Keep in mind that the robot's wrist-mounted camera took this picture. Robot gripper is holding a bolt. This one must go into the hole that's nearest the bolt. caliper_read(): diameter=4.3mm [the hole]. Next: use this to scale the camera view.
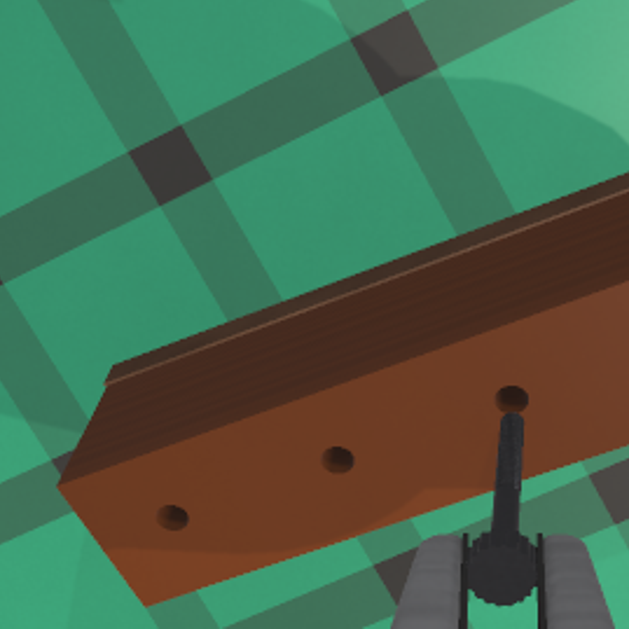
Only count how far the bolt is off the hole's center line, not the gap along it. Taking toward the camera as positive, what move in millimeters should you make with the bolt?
2.1 mm

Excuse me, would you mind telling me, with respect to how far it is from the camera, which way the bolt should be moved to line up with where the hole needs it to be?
Nearer the camera

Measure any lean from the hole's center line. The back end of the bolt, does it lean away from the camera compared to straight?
No

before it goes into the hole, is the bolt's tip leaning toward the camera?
no

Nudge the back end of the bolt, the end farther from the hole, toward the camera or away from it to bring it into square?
Away from it

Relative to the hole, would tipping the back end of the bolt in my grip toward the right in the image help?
Yes

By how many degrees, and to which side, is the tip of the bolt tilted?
3° to the right
